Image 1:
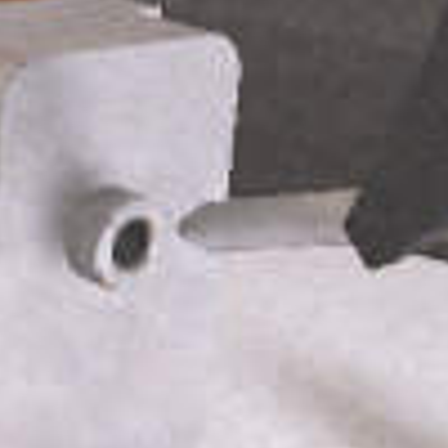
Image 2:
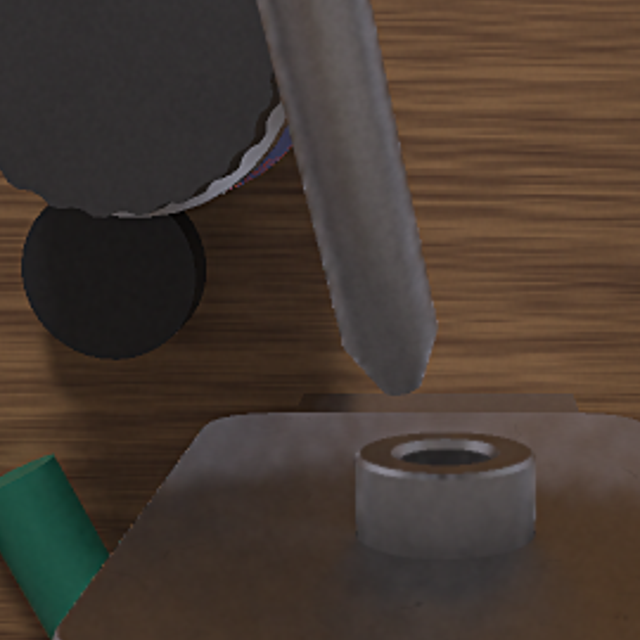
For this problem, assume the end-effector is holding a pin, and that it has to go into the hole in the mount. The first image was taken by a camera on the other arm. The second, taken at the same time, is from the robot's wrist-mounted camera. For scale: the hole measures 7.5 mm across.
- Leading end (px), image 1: [183, 228]
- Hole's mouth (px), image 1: [134, 246]
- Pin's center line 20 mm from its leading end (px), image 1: [305, 220]
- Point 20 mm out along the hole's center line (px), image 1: [235, 288]
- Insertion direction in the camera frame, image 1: [-0.58, -0.24, 0.78]
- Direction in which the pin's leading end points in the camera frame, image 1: [-0.70, 0.09, 0.71]
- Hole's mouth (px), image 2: [445, 451]
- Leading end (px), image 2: [401, 384]
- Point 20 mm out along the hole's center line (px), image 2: [444, 199]
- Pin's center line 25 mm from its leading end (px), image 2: [329, 66]
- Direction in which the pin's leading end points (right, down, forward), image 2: [0.17, 0.80, 0.57]
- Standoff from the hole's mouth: 6.3 mm
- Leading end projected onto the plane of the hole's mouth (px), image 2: [402, 464]
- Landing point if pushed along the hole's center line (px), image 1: [153, 216]
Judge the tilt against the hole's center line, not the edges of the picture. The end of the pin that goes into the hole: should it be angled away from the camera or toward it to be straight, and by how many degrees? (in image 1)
Away from the camera, 2°
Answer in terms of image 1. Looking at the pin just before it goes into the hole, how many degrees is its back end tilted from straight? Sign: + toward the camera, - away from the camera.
-2°
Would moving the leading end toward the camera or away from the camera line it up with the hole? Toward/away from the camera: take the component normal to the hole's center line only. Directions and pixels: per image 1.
Toward
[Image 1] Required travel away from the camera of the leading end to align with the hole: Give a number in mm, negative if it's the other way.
-1.4
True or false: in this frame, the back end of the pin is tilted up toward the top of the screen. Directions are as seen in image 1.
True
